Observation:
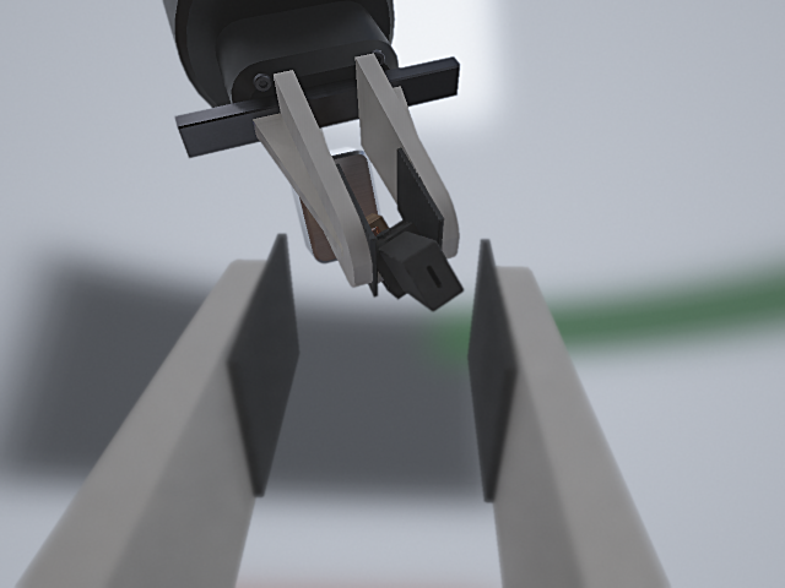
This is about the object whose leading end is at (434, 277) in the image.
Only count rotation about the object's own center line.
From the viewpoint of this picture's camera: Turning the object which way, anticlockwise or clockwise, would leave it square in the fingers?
clockwise
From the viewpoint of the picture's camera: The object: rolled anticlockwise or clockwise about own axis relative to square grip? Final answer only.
anticlockwise
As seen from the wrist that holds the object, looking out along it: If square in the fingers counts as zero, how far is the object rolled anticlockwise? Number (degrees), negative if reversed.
-17
